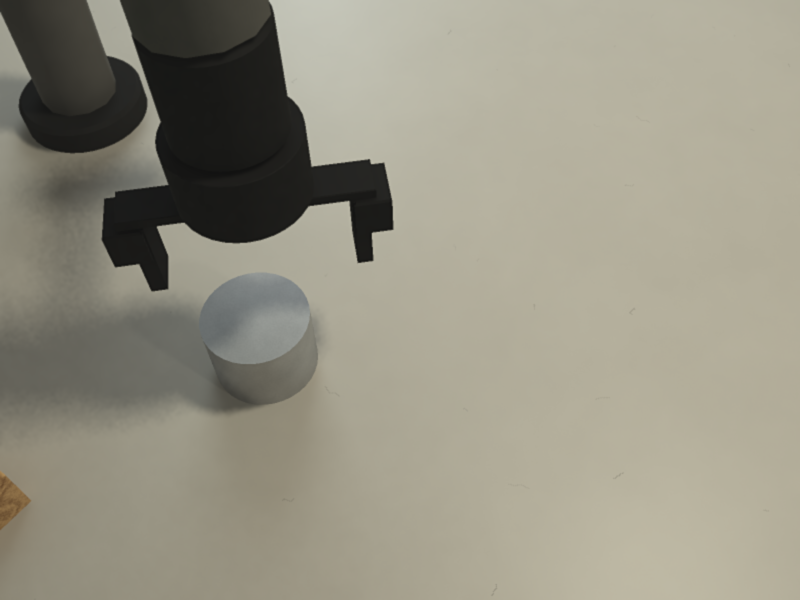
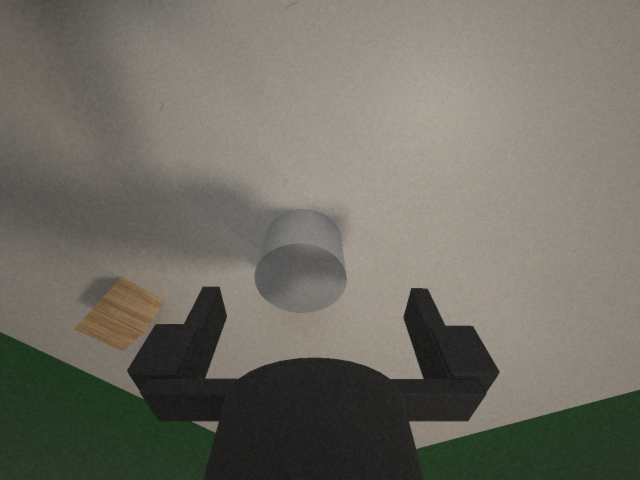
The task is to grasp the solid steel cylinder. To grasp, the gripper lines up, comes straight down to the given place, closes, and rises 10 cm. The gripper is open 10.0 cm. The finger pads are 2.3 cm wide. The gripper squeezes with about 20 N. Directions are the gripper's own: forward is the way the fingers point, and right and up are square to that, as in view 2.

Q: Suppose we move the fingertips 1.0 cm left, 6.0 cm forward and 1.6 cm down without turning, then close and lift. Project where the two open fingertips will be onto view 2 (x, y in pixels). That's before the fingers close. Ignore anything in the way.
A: [236, 258] and [368, 260]

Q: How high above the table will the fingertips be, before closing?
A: 1.9 cm

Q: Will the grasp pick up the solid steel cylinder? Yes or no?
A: Yes
